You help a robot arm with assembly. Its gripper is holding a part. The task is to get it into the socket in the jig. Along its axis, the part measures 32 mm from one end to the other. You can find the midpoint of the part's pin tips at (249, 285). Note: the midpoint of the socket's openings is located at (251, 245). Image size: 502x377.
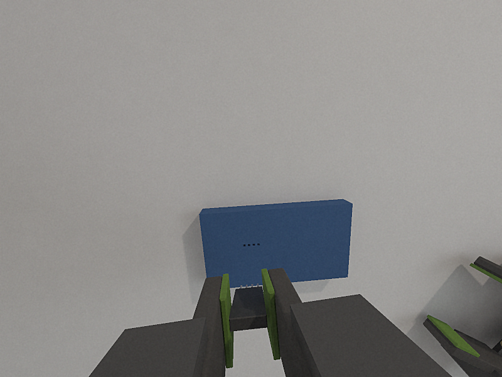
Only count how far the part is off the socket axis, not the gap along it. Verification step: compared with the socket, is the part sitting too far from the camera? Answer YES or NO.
YES
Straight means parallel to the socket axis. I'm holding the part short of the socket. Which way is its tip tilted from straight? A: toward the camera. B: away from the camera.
B
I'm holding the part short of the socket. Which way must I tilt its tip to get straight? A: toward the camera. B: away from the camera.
A
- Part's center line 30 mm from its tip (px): (248, 320)
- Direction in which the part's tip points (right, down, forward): [0.00, 0.17, 0.99]
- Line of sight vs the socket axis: 29 degrees
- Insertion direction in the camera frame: [-0.06, -0.21, 0.98]
